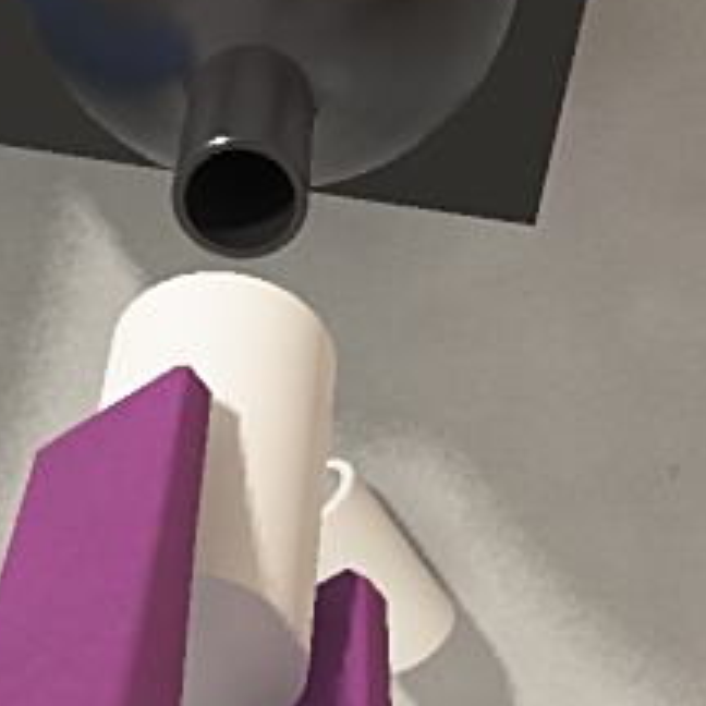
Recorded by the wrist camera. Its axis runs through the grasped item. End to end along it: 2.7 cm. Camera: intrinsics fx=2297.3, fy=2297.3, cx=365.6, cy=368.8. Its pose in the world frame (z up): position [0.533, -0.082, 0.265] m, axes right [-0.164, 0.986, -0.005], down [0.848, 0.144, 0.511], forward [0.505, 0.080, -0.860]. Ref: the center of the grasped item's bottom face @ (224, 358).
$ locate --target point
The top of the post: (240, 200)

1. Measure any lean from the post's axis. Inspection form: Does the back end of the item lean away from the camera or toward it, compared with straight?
The back end leans 10° away from the camera.

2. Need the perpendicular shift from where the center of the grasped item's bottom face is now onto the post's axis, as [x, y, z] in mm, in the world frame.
[0.7, -0.2, 0.0]

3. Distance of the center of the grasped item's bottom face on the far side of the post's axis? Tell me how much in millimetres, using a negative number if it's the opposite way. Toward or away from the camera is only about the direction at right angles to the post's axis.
-1

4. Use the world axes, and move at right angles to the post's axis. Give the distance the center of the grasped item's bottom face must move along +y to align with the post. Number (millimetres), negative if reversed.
0

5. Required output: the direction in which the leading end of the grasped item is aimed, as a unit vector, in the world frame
[-0.17, 0.02, -0.98]
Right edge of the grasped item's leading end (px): (335, 372)
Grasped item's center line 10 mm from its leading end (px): (209, 459)
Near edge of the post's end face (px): (247, 138)
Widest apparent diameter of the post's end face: 137 px
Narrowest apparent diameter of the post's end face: 122 px
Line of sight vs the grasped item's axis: 41°
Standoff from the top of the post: 25 mm
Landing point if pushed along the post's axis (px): (243, 192)
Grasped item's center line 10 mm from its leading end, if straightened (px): (215, 438)
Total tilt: 10°
